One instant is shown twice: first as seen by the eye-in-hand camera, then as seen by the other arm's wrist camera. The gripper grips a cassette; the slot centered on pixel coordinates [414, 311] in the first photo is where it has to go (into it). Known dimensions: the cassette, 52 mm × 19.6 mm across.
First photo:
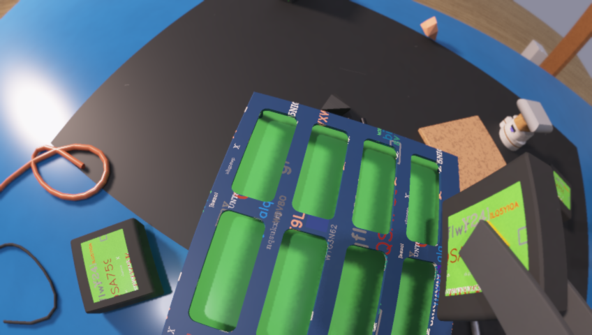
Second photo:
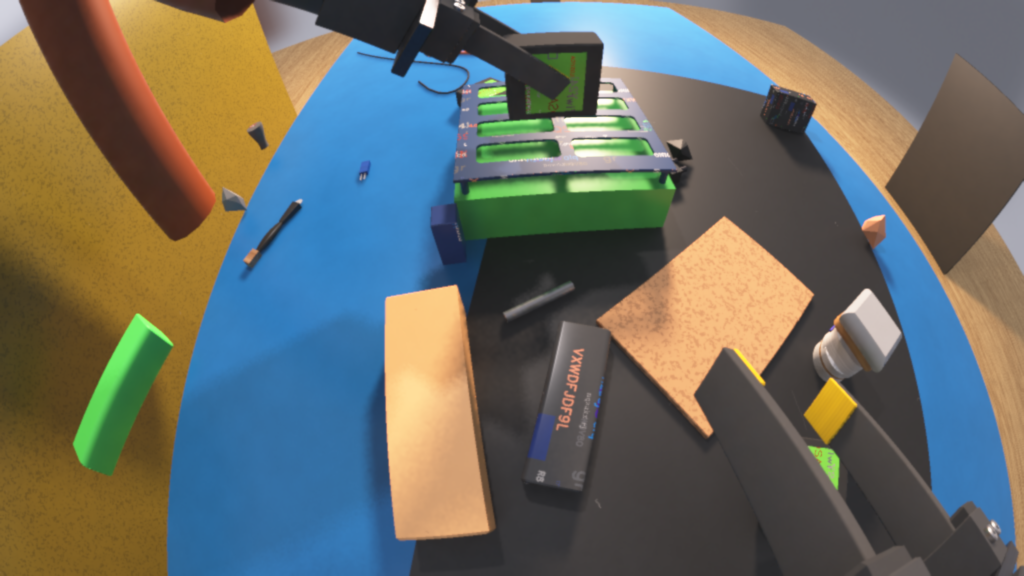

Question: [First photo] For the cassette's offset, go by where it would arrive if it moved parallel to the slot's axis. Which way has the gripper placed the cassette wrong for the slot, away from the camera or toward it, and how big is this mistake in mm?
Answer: Away from the camera, 5.8 mm.
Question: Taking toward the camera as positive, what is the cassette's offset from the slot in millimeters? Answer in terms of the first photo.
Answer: -5.8 mm
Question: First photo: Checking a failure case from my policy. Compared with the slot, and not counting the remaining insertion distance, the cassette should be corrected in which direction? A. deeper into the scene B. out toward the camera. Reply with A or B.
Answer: B
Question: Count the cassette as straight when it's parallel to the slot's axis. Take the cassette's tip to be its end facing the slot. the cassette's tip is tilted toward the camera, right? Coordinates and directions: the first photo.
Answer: yes
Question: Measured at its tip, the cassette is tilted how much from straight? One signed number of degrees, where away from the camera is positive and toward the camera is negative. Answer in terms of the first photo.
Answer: -4.8°
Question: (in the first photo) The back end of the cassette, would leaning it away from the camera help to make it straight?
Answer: No
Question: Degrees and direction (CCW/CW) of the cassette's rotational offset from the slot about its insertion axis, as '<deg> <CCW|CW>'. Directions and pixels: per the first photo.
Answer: 2.2 CCW
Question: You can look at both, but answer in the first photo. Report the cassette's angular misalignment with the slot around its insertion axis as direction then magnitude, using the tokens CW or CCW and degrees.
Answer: CCW 2.2
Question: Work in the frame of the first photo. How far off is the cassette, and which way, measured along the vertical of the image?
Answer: 20.6 mm toward the top
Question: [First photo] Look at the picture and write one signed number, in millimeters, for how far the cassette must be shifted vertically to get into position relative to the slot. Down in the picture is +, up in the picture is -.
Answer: +20.6 mm
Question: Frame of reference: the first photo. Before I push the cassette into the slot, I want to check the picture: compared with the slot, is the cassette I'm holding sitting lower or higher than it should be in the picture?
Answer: higher
